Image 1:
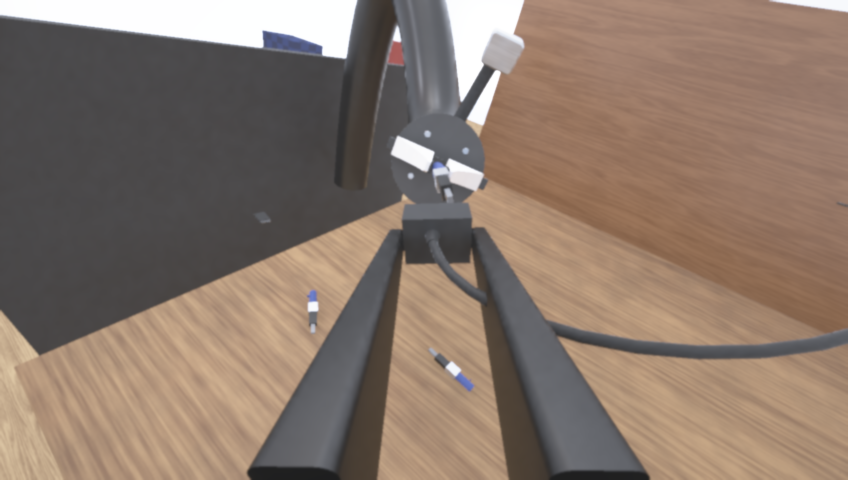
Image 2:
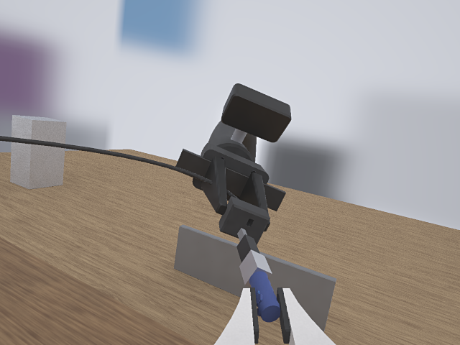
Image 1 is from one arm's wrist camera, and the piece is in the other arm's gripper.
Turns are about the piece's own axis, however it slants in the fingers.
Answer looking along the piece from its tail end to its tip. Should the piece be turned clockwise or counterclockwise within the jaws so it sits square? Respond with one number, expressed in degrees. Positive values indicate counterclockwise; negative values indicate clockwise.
32.0
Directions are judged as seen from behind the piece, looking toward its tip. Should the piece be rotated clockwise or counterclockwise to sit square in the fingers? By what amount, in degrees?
Counterclockwise, 32.0 degrees
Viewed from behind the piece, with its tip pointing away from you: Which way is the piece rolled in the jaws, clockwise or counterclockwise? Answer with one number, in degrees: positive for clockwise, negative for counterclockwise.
32.0
